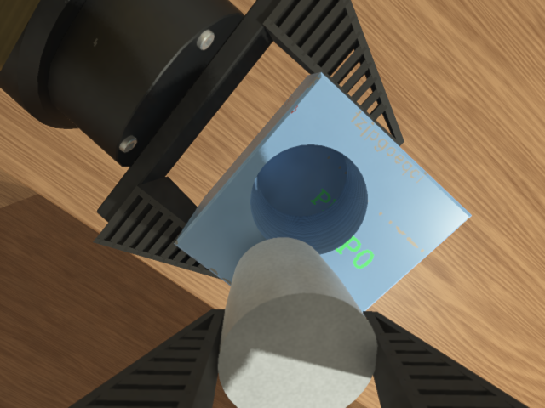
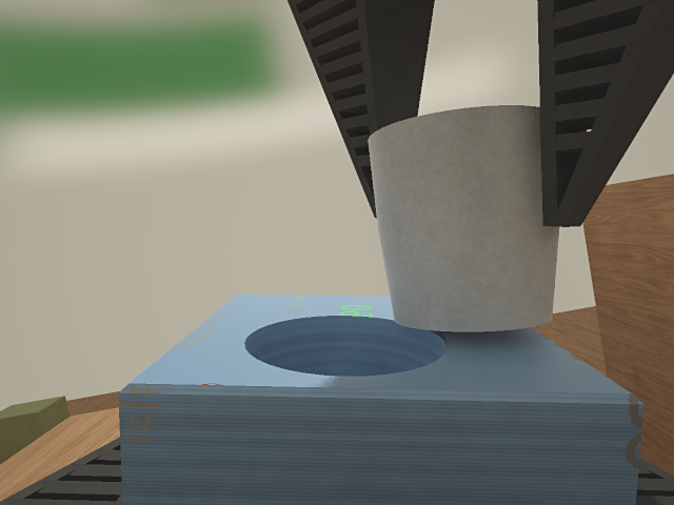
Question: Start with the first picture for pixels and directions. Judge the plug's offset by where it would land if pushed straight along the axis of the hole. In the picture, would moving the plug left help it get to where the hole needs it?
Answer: No

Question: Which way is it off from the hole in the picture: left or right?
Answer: Left

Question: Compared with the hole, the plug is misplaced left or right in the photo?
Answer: Left

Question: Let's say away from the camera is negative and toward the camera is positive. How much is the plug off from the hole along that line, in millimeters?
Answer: -21.3 mm

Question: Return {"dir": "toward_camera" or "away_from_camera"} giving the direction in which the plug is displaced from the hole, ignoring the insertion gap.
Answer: {"dir": "away_from_camera"}

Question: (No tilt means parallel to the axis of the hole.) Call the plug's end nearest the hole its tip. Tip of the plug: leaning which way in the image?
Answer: Left
